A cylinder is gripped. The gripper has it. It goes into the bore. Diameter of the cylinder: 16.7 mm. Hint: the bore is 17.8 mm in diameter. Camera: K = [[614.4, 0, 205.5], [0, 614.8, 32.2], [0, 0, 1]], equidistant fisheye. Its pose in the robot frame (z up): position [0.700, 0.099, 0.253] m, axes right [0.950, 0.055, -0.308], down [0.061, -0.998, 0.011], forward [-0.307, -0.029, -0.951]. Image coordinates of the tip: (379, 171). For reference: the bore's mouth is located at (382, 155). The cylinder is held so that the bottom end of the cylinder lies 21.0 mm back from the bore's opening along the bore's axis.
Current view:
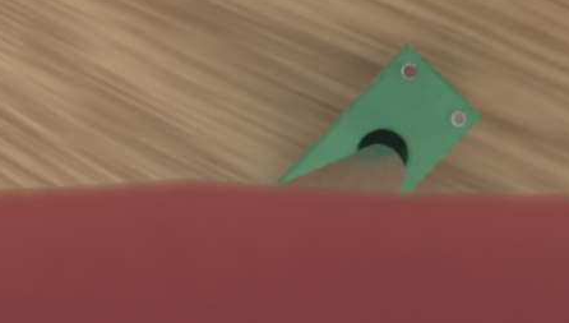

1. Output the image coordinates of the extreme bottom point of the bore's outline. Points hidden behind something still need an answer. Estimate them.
(380, 181)
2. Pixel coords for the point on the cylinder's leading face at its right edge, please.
(404, 174)
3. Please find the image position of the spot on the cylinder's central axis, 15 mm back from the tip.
(357, 183)
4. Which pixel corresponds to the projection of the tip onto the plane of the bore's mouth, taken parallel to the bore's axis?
(381, 157)
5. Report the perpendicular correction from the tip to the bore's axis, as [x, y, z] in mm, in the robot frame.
[0.1, 0.4, 0.0]
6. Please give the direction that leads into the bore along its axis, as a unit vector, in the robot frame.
[0.00, 0.00, -1.00]
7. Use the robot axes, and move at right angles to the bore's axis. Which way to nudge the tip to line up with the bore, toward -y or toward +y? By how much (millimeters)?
0.4 mm +y
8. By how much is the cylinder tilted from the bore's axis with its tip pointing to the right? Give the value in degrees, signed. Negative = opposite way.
22
